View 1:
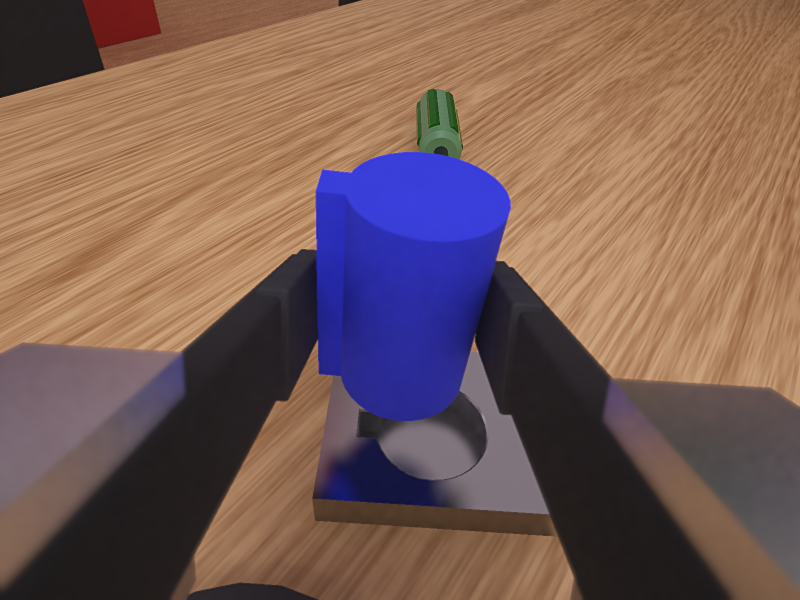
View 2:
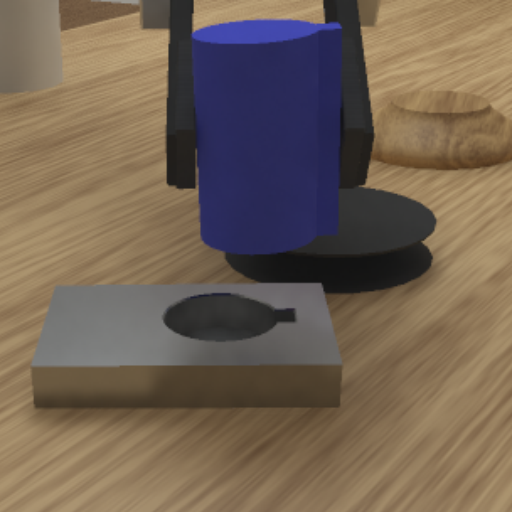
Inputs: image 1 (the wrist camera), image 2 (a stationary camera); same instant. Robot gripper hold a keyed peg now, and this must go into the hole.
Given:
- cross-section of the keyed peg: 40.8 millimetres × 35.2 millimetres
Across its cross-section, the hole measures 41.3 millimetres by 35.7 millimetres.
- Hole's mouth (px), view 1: x=431, y=427
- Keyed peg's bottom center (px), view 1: x=401, y=369
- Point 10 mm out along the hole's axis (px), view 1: x=434, y=409
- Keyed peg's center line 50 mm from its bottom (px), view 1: x=423, y=225
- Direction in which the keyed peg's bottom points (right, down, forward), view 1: [-0.10, 0.73, 0.68]
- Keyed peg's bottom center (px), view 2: x=258, y=233
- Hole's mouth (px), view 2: x=220, y=316
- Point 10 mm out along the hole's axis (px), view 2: x=220, y=286
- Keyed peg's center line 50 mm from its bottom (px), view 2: x=255, y=63
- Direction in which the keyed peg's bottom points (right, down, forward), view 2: [0.07, 0.87, 0.49]
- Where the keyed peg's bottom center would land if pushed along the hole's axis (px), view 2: x=256, y=316
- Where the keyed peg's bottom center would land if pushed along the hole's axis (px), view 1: x=396, y=424

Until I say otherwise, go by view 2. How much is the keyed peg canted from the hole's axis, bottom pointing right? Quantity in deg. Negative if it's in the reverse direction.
2

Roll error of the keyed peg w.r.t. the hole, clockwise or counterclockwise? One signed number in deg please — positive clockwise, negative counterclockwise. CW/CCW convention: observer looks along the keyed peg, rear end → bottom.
0

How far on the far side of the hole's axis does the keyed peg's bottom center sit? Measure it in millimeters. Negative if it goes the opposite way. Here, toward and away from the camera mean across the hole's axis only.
0
